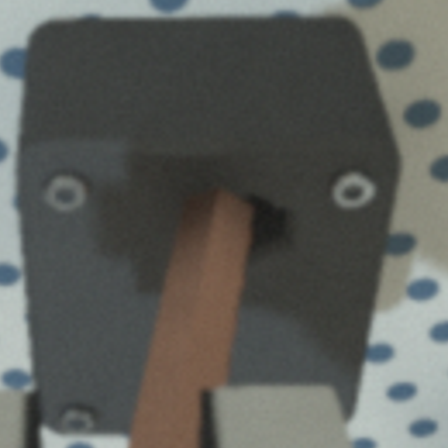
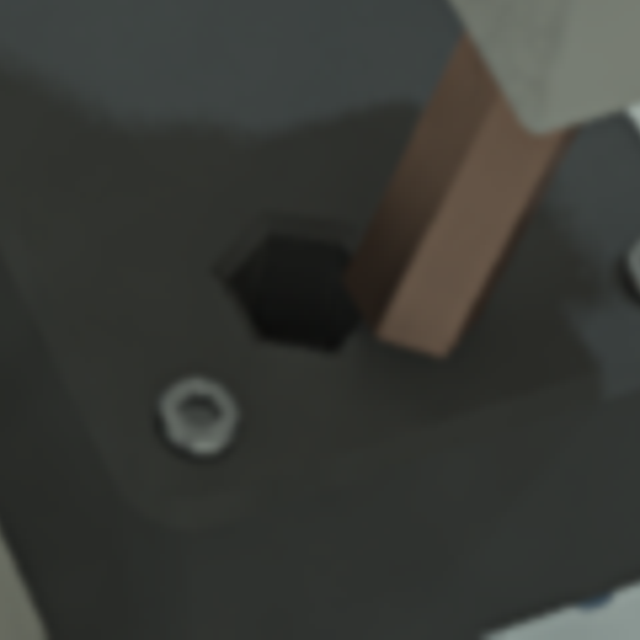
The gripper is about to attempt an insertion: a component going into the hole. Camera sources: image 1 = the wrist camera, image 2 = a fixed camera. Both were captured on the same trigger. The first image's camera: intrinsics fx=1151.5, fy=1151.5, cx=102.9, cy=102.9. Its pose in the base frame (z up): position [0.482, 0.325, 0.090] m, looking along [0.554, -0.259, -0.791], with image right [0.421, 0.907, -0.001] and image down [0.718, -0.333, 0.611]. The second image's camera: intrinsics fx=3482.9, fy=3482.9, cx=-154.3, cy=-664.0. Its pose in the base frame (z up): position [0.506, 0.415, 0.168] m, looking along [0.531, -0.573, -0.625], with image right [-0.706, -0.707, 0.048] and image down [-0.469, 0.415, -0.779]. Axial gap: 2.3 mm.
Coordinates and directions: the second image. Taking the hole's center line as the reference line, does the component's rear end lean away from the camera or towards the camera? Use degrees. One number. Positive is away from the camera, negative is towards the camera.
7.1
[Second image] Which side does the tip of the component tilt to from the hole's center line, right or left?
left
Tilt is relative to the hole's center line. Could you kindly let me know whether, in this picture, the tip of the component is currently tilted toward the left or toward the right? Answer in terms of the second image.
The tip is tilted toward the left.
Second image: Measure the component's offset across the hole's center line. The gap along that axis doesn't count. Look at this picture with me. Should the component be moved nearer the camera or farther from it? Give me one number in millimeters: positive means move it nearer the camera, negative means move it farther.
-1 mm
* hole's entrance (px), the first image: (250, 230)
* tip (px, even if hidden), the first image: (218, 213)
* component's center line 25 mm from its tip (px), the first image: (182, 400)
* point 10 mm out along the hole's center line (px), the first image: (260, 297)
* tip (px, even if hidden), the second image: (407, 304)
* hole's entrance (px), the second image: (304, 281)
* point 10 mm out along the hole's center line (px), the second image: (327, 175)
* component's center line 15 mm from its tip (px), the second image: (497, 130)
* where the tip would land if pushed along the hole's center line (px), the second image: (401, 328)
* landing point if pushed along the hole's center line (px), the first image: (216, 199)
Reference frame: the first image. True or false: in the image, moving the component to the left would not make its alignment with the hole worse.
False
